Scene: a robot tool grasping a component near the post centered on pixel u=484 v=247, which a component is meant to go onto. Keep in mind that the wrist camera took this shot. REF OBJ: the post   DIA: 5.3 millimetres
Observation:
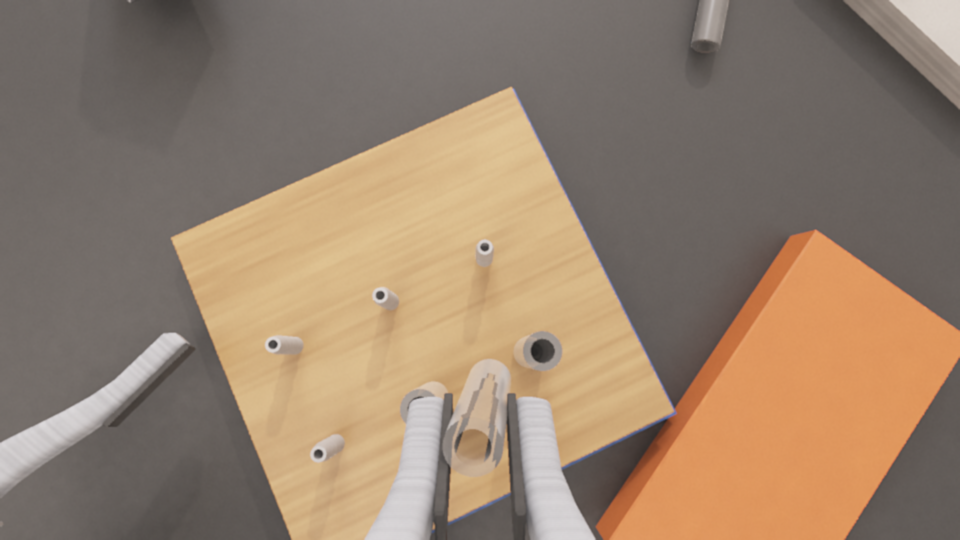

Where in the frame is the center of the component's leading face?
(489, 379)
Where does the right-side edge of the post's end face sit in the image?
(492, 247)
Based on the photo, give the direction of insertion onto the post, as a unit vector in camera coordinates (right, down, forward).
[0.00, 0.14, 0.99]
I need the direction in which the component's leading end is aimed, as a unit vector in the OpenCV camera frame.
[0.08, -0.07, 0.99]
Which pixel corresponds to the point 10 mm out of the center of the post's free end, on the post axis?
(485, 240)
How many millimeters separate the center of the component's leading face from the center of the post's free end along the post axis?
Hard to tell from nearly end-on: about 21 to 39 mm. A look from the side would help.
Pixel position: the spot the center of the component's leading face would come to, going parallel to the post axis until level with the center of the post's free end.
(488, 375)
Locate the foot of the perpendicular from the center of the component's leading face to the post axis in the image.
(485, 223)
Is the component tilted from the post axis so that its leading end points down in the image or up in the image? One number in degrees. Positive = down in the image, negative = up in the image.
-12.4
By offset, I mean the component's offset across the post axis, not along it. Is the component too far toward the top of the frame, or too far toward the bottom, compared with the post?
Too far toward the bottom
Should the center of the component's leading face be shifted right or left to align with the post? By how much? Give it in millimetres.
Left, 0.8 mm
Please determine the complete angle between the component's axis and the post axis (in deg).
13.3 degrees
